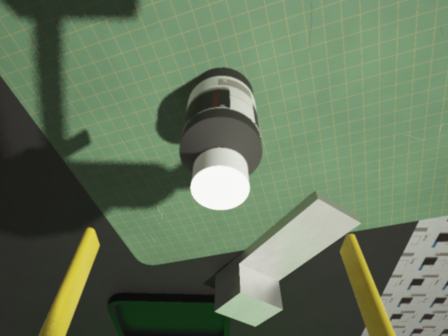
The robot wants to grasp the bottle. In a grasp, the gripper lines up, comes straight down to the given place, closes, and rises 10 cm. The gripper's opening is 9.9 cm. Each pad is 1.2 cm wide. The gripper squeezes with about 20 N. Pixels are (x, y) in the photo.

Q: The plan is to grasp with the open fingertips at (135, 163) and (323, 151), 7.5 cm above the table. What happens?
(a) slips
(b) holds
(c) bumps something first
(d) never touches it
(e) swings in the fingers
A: b
